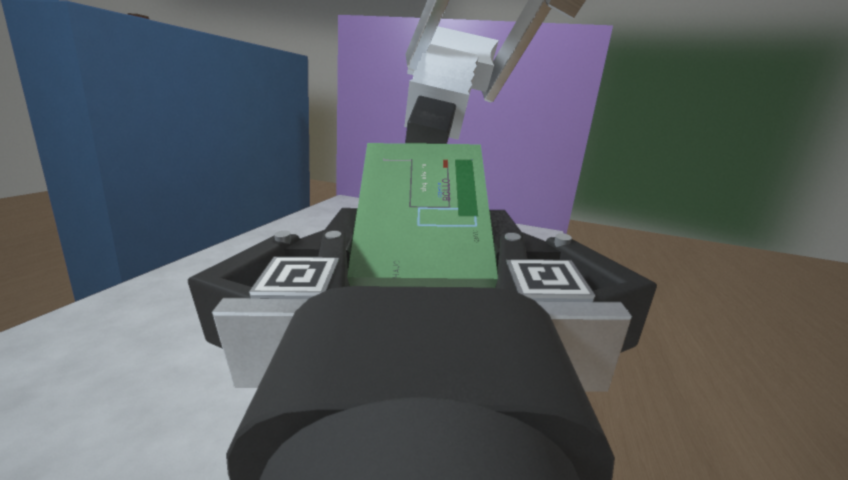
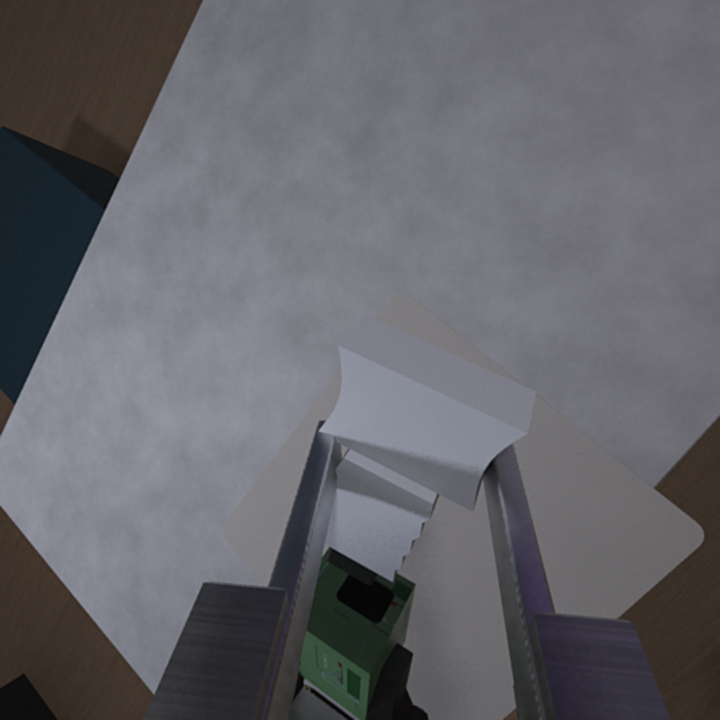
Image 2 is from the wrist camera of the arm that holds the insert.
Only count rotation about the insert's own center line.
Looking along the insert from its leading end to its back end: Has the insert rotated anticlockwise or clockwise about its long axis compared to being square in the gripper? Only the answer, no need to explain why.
anticlockwise
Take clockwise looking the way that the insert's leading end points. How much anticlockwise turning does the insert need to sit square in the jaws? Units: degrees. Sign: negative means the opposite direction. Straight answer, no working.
18
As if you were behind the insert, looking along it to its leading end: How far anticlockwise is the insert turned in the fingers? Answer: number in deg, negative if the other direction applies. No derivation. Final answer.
-18
